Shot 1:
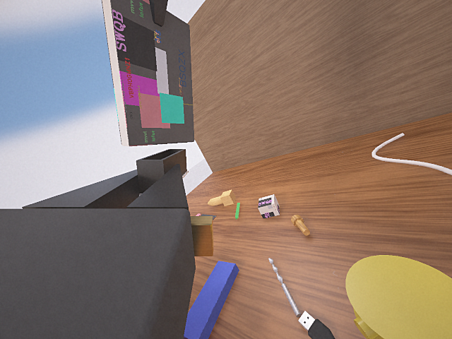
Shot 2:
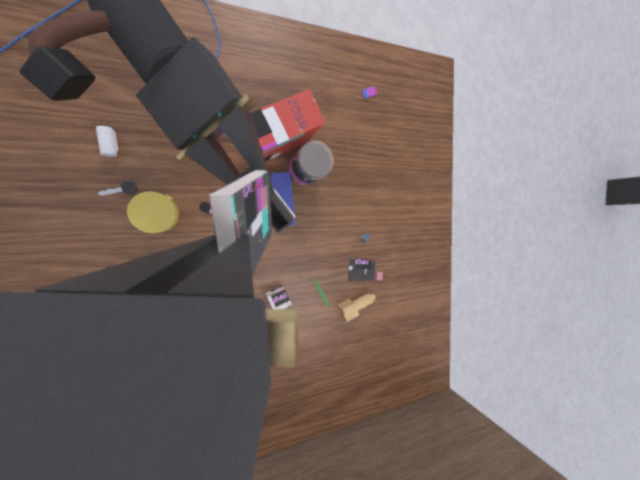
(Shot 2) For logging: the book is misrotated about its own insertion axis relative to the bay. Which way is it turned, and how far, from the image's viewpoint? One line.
clockwise 37 degrees
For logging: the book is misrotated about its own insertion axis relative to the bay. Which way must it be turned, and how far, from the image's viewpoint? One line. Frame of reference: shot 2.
counterclockwise 37 degrees
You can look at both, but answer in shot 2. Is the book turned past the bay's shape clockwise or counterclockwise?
clockwise
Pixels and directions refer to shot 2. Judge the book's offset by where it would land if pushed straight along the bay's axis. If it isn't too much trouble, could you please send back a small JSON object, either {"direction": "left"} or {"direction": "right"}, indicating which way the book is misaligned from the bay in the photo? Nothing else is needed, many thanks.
{"direction": "right"}
